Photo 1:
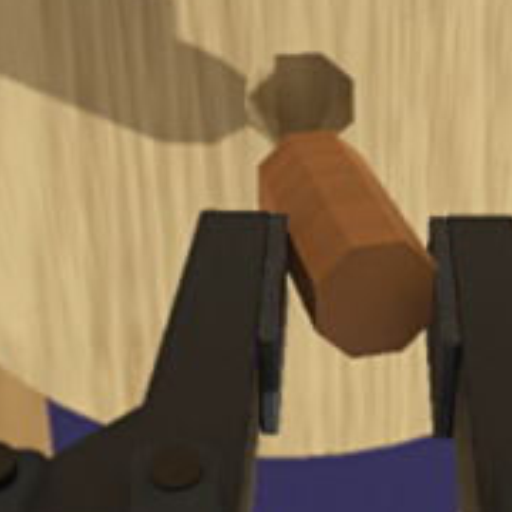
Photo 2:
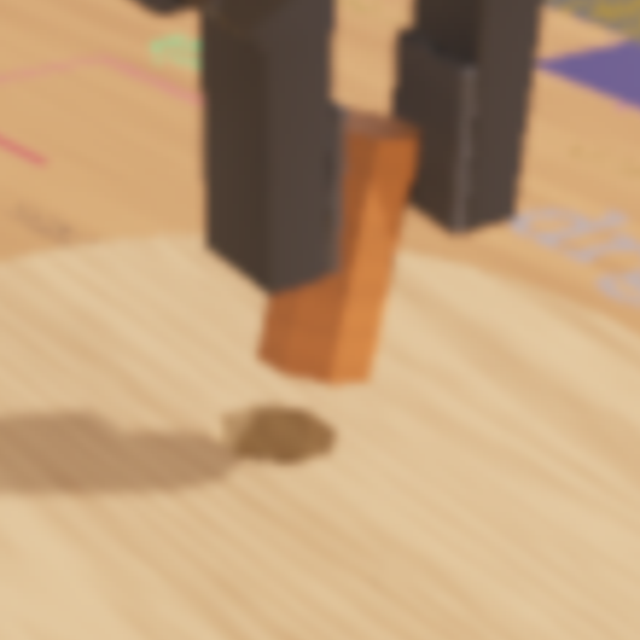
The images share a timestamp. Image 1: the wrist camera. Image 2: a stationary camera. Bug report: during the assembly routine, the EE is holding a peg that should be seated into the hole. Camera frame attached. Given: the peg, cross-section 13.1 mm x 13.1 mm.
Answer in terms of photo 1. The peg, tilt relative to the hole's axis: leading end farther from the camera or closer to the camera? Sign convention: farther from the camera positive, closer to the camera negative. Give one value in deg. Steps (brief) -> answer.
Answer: Leading end at [310, 181]
20 mm back along its center line: [353, 258]
If it were straight, that would be at [315, 276]
The difference has a component of 13.2 px closer to the camera
At about 7.59 px/mm, that's 13.2 / 7.59 = 1.7 mm
Its rear end leans asin(1.7 / 20) = 5° that way, so its leading end points farther from the camera
=> +5
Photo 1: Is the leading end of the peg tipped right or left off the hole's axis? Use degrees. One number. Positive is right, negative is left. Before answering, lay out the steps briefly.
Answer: Leading end at [310, 181]
20 mm back along its center line: [353, 258]
If it were straight, that would be at [315, 276]
The difference has a component of 39.3 px right
At about 9.26 px/mm, that's 39.3 / 9.26 = 4.2 mm
Its rear end leans asin(4.2 / 20) = 12° that way, so its leading end points left
=> -12
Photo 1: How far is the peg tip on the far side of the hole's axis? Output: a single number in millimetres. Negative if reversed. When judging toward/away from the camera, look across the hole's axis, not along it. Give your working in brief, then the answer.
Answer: Photo 1: leading end at [310, 181], hole at [300, 102]
Photo 2: leading end at [314, 365], hole at [276, 434]
Let g be the gap along the axis, d the offset away from photo 1's camera, and s the offset to the right in photo 1
s ≈ 0.7 mm
In photo 1 it looks 9.6 mm out along the axis: 0.46 g + 0.89 d = 9.6
In photo 2 it looks 8.1 mm out along the axis: 0.87 g - 0.38 d + 0.31 s = 8.1
Solving: g = 11.2 mm, d = 5.0 mm
=> +5.0
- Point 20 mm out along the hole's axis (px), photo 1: [304, 183]
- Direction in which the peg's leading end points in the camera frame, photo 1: [-0.23, -0.40, 0.89]
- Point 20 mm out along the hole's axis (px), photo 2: [288, 281]
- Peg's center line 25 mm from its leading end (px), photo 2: [356, 155]
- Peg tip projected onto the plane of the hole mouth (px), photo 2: [307, 451]
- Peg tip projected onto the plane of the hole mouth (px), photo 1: [307, 136]
